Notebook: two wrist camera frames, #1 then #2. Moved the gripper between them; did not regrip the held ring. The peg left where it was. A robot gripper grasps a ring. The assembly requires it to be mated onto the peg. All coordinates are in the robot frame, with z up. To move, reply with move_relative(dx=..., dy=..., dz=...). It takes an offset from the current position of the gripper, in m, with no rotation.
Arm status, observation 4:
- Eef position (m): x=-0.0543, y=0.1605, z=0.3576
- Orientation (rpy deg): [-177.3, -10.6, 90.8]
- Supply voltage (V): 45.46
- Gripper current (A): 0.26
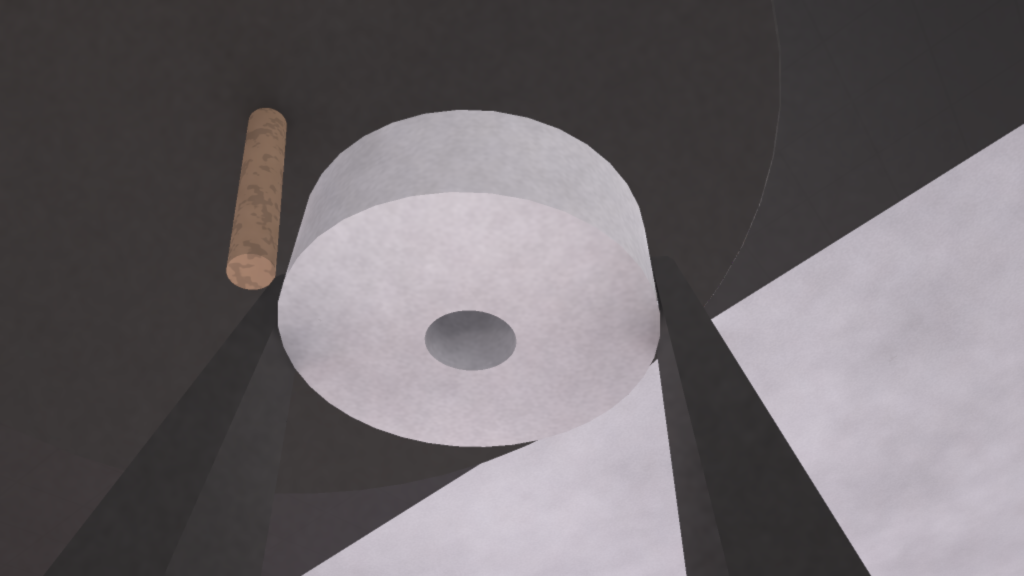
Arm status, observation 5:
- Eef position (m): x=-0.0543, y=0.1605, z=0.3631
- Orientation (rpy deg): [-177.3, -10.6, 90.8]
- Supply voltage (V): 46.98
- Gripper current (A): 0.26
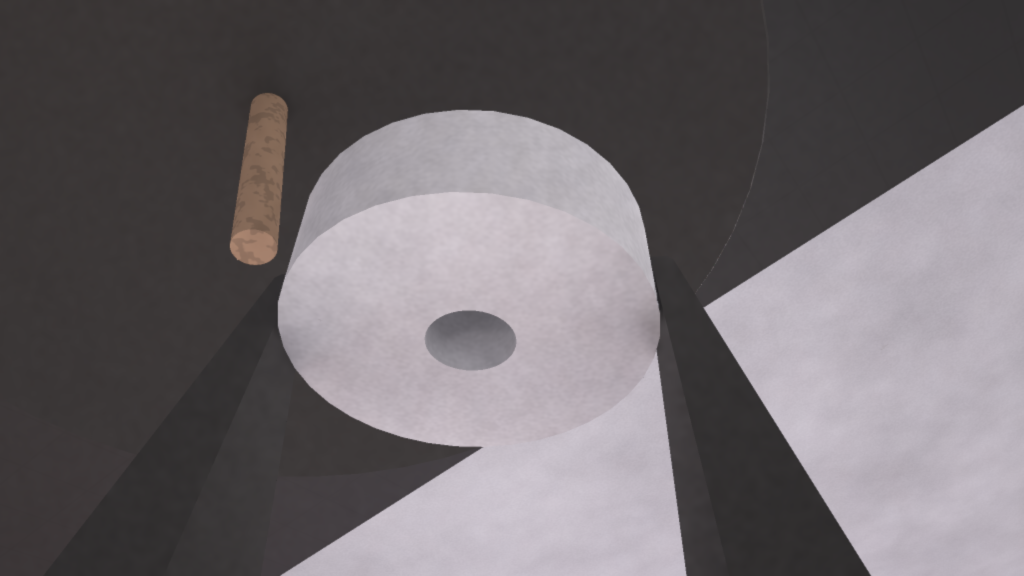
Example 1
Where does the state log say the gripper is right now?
x=-0.0543, y=0.1605, z=0.3631
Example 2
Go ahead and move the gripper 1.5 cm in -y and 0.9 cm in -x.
move_relative(dx=-0.0090, dy=-0.0150, dz=0.0000)
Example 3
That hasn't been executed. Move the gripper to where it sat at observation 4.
move_relative(dx=0.0000, dy=0.0000, dz=-0.0055)
